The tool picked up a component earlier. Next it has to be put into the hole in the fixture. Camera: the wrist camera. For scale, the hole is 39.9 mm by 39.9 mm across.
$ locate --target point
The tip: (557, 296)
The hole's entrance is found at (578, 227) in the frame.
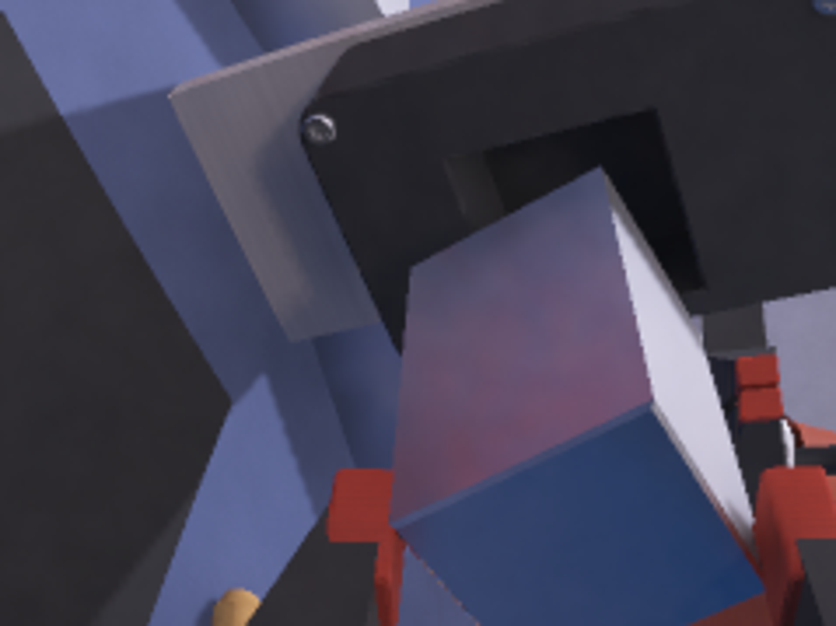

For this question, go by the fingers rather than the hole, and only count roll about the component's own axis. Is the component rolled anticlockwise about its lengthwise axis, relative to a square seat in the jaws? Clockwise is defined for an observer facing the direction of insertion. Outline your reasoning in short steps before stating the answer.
Across its tip, its midline runs from (470, 341) to (647, 251)
Square in the fingers, that would run from (455, 298) to (657, 295)
So it's rolled about 30° anticlockwise
So: yes
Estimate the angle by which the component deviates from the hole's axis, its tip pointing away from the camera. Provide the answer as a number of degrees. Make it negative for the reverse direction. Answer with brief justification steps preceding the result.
Tip at (557, 296)
50 mm back along its center line: (580, 490)
If it were straight, that would be at (525, 502)
The difference has a component of 16.9 px nearer to the camera
At about 5.5 px/mm, that's 16.9 / 5.5 = 3.1 mm
Its back end leans asin(3.1 / 50) = 4° that way, so its tip points further from the camera
So: 4
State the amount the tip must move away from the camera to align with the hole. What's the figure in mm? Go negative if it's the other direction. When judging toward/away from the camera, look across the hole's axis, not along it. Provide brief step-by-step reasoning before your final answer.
Tip at (557, 296), hole at (578, 227)
Gap along the axis ≈ 31.2 mm
Pushed straight in, it lands at (570, 207)
Its miss has a component of 18.2 px nearer to the camera
Scale that way ≈ 4.56 px/mm
Offset = 18.2 / 4.56 = 4.0 mm
So: 4.0
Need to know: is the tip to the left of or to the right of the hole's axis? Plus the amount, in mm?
left, 2.0 mm
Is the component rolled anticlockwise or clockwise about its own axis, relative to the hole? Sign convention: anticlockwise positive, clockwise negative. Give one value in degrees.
12
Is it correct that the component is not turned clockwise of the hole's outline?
Yes
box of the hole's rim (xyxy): [446, 110, 704, 330]
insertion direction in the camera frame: [0.12, -0.58, 0.81]
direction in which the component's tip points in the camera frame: [-0.03, -0.54, 0.84]
